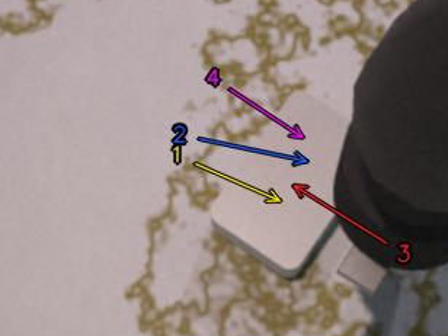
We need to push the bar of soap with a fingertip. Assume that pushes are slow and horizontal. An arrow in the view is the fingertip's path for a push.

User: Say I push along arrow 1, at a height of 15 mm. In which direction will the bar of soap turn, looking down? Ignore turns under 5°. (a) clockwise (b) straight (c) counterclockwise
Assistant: c
